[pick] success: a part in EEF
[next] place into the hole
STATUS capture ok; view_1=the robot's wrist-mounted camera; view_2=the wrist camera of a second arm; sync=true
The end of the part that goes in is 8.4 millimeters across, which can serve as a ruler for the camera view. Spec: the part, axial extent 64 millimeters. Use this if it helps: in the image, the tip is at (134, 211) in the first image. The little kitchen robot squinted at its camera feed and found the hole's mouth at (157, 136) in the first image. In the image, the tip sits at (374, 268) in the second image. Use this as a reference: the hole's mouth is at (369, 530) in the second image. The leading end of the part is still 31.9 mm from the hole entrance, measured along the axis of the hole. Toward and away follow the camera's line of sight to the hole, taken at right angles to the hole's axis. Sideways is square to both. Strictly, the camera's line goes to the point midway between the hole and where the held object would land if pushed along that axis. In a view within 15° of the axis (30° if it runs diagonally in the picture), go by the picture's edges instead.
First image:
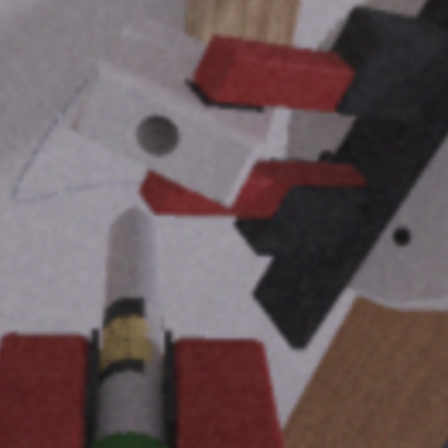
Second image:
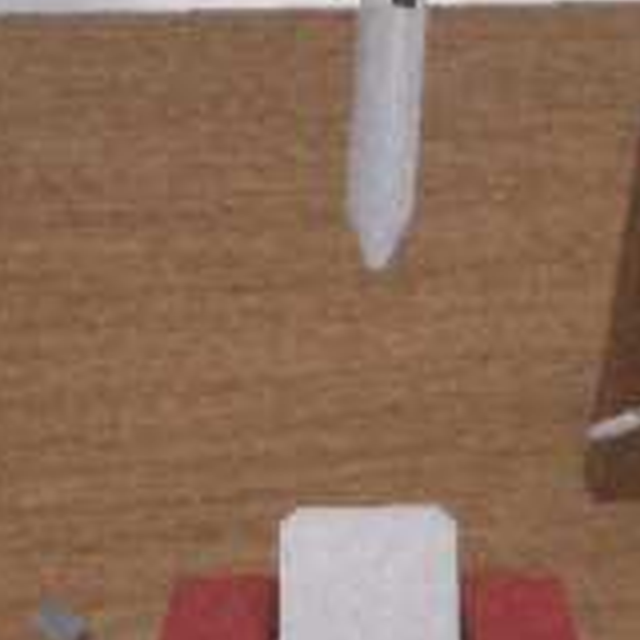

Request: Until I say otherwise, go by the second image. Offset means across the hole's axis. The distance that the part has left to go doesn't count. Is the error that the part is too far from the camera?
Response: No

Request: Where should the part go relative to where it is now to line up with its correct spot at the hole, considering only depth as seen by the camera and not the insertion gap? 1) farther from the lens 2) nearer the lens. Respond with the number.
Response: 1

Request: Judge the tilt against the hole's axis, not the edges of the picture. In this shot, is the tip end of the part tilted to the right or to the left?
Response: It's tilted to the left.

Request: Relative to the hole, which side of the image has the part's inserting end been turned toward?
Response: Left

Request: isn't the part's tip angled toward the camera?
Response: no

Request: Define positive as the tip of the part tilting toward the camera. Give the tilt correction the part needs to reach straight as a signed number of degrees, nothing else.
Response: 12
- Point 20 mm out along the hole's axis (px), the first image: (134, 178)
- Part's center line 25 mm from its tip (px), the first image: (132, 294)
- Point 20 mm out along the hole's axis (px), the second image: (368, 367)
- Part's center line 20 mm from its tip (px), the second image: (385, 110)
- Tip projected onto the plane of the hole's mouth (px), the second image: (377, 527)
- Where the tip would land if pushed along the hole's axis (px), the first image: (171, 138)

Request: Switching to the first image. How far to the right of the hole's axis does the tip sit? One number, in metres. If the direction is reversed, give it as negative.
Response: 0.0027
